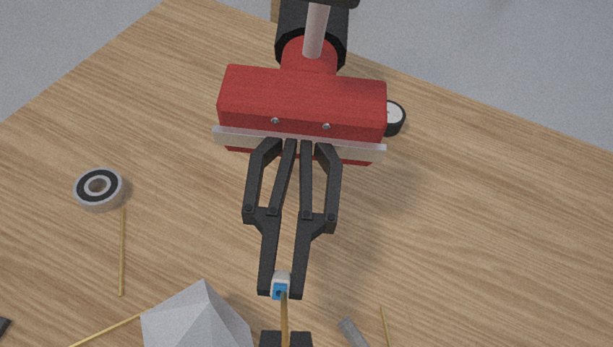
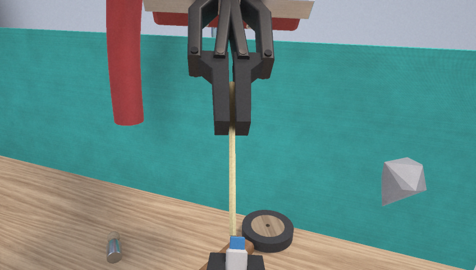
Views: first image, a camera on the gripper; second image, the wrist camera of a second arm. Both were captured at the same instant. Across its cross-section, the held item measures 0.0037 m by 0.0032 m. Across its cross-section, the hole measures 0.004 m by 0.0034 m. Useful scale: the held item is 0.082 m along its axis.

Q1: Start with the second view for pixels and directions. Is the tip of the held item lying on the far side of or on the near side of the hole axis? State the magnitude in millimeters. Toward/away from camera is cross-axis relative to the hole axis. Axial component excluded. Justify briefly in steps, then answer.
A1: The second view: leading end at [232, 235], hole at [237, 236]
The first view: leading end at [283, 293], hole at [279, 293]
Let g be the gap along the axis, d the offset away from the second view's camera, and s the offset to the right in the second view
s ≈ -2.4 mm
In the second view it looks 0.2 mm out along the axis: 1.0 g + 0.04 d = 0.2
In the first view it looks -0.3 mm out along the axis: 0.36 g + 0.93 d + 0.04 s = -0.3
Solving: g = 0.2 mm, d = -0.3 mm
=> 0.3 mm to the near side
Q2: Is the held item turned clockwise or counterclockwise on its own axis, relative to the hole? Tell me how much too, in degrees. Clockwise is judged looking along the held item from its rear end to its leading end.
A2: Hard to tell from this view: probably between 3° clockwise and 31° counterclockwise. A closer look or another angle would help.
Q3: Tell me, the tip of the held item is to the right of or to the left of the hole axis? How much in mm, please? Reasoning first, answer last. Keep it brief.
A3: Leading end at [232, 235], hole at [237, 236]
Gap along the axis ≈ 0.3 mm
Pushed straight in, it lands at [232, 236]
Its miss has a component of 5.0 px left
Scale that way ≈ 2.07 px/mm
Offset = 5.0 / 2.07 = 2.4 mm
=> 2.4 mm left
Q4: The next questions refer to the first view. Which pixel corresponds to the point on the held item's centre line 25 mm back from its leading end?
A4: [284, 315]
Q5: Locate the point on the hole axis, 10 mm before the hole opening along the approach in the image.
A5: [277, 300]
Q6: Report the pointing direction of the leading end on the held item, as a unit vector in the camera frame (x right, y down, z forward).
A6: [-0.06, -0.08, 1.00]
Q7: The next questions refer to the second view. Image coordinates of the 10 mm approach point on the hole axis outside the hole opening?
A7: [238, 215]
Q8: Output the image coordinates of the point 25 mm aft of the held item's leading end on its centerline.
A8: [232, 183]
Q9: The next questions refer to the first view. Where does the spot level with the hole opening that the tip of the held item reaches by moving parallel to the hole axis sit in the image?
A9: [283, 293]
